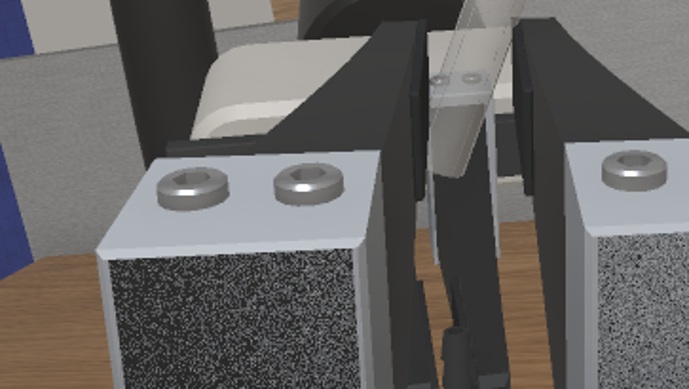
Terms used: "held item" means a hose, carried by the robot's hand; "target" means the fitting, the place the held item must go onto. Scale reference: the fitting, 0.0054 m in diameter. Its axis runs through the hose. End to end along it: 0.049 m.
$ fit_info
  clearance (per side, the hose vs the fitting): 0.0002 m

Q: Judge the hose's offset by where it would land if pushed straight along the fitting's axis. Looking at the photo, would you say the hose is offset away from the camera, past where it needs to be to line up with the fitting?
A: No
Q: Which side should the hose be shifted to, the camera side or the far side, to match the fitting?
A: The far side, 5.5 mm.
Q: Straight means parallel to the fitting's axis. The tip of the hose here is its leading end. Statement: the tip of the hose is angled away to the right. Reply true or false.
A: false
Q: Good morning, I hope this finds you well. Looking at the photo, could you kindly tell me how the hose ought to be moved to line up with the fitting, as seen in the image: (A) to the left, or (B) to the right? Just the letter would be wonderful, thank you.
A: B
